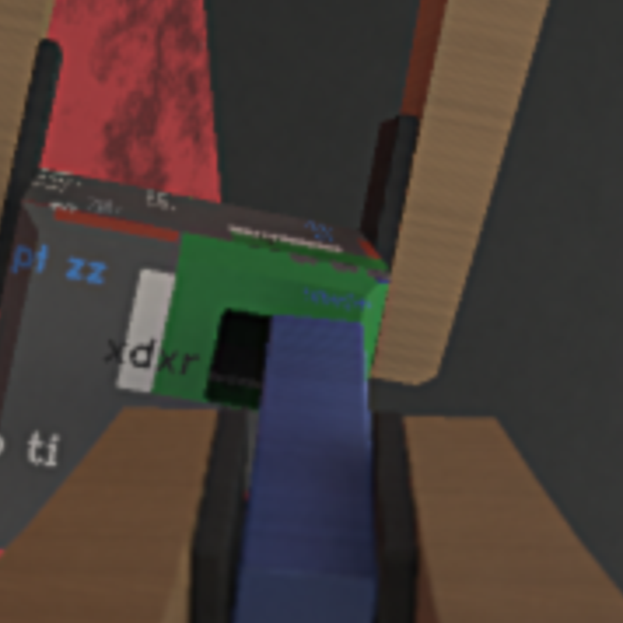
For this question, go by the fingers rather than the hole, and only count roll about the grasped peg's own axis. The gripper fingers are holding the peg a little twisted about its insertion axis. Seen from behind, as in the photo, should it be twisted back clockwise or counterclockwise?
Counterclockwise
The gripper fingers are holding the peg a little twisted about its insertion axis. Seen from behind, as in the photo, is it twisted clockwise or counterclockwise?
Clockwise
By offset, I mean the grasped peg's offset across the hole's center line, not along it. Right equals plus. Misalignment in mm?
4.8 mm
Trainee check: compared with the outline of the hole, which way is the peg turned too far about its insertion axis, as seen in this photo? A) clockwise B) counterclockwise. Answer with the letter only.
B
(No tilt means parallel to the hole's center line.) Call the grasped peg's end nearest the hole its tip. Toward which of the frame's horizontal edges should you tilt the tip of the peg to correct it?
Toward the bottom edge
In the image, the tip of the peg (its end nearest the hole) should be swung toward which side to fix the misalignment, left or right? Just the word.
left
